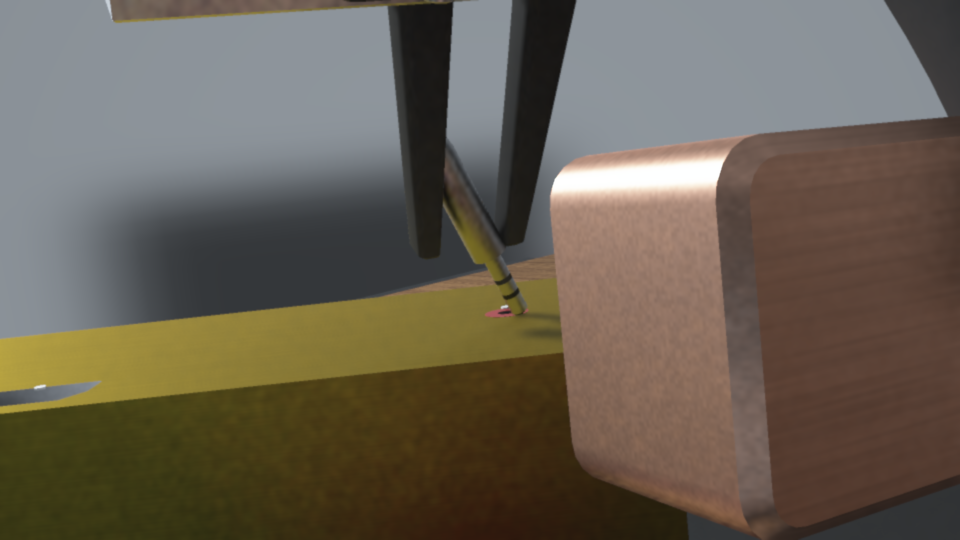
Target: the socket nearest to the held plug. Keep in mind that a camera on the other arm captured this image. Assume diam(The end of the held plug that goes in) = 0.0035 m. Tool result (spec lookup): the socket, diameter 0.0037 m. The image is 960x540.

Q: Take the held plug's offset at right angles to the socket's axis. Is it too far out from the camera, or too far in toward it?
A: Too far in toward the camera, 3.9 mm.
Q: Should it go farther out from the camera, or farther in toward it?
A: Farther out from the camera, 3.9 mm.
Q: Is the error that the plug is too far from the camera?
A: No
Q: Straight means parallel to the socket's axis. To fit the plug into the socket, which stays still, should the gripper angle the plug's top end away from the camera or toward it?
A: Angle the top end 17 degrees away from the camera.
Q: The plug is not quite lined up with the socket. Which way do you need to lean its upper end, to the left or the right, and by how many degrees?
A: To the right, 20°
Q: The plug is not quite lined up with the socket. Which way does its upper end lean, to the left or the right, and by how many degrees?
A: To the left, 20°
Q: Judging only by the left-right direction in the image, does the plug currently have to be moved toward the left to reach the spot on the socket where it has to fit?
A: Yes
